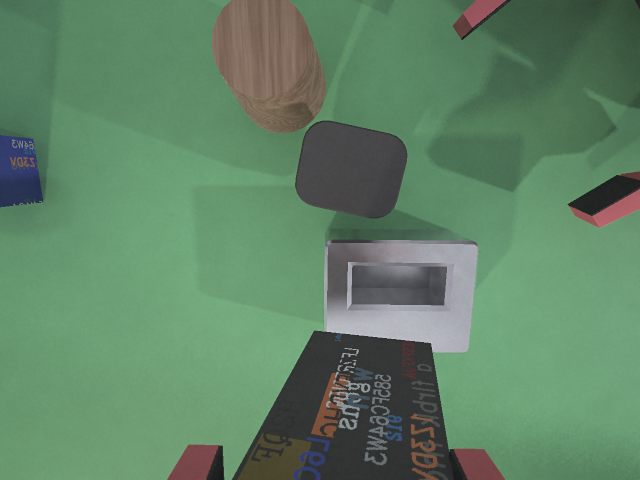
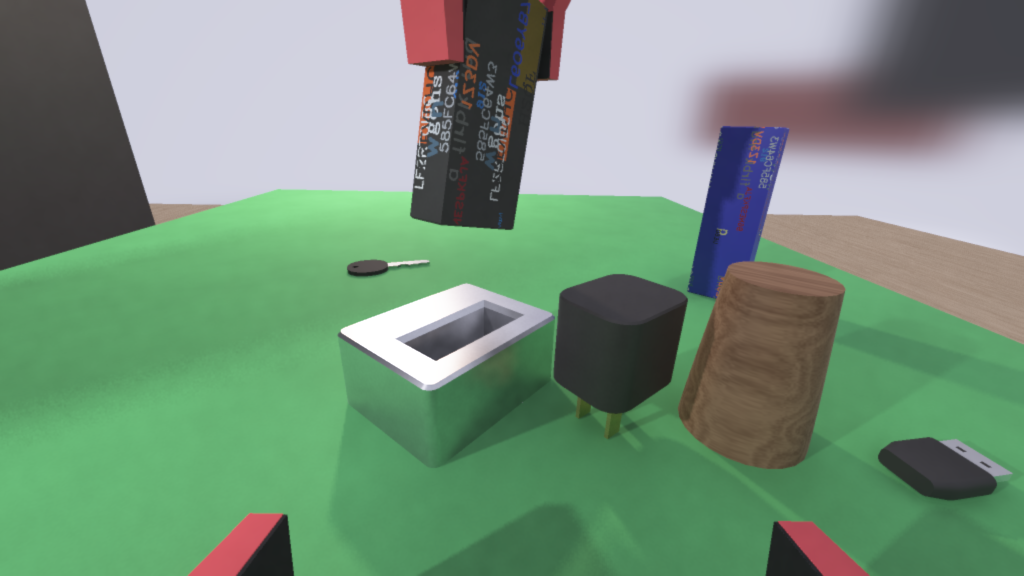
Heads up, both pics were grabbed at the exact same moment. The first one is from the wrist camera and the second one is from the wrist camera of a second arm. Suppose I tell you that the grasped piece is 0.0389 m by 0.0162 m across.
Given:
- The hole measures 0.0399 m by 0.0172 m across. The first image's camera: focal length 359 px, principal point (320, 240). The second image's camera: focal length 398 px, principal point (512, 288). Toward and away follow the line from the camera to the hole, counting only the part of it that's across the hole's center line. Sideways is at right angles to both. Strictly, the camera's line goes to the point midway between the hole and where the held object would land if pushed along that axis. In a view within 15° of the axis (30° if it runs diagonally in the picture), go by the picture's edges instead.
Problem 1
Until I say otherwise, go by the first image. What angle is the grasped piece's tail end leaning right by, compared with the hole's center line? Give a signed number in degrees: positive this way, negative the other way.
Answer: -11
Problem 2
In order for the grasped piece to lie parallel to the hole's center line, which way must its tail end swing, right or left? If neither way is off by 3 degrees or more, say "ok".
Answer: Right
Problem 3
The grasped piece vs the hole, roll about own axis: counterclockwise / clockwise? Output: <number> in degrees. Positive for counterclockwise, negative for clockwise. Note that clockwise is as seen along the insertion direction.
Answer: 0
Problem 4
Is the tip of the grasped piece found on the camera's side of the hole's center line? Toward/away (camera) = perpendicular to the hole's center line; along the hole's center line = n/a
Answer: No
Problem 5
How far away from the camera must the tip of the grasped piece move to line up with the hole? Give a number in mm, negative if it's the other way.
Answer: -7
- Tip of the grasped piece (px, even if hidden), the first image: (369, 357)
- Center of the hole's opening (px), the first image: (399, 287)
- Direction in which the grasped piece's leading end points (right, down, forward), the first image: [0.22, -0.18, 0.96]
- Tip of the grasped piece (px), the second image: (465, 224)
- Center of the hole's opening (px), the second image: (463, 325)
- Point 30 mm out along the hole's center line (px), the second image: (461, 244)
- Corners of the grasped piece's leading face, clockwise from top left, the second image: (412, 218), (483, 224), (510, 230), (440, 225)
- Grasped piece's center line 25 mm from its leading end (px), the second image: (474, 156)
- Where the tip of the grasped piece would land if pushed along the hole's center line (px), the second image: (466, 301)
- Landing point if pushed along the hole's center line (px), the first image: (360, 319)
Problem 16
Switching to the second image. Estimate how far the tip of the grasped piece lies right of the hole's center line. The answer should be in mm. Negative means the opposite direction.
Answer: +1
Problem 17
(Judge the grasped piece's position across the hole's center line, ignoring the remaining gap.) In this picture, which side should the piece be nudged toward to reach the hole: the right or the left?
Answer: It should be nudged toward the left.
